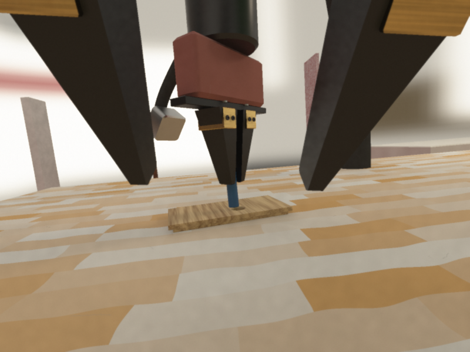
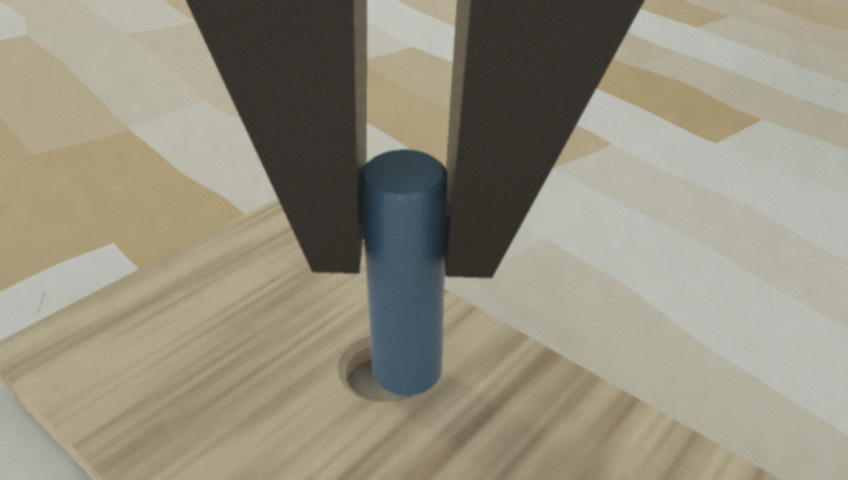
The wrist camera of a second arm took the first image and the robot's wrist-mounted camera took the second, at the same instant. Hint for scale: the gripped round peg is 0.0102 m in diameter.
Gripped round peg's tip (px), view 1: (233, 206)
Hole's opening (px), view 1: (238, 208)
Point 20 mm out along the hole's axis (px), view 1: (236, 188)
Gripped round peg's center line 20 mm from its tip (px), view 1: (231, 186)
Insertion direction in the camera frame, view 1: [0.08, 0.99, 0.13]
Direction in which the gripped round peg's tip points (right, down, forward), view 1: [0.10, 0.99, 0.06]
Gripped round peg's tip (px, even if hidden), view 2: (407, 369)
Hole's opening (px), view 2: (384, 366)
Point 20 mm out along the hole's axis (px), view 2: (386, 263)
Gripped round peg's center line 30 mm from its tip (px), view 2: (404, 207)
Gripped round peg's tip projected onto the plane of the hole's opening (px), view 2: (406, 380)
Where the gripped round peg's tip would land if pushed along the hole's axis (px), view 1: (234, 209)
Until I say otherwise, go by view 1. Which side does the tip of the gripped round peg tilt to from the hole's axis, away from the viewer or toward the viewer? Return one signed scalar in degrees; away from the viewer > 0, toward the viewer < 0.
-4
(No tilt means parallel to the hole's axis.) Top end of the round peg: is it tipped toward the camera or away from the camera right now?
away
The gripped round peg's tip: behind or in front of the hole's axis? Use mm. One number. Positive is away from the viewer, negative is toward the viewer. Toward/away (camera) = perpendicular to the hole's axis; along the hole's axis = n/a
-1.2
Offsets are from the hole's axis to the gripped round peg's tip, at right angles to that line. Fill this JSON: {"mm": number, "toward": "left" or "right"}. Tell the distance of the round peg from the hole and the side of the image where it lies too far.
{"mm": 4.2, "toward": "left"}
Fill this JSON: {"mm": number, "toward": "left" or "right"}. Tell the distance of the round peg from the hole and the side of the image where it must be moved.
{"mm": 4.2, "toward": "right"}
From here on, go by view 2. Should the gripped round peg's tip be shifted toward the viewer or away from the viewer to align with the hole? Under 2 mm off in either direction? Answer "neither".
Away
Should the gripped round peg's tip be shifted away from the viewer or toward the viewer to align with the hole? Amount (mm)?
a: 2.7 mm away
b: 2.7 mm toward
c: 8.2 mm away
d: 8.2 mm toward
a
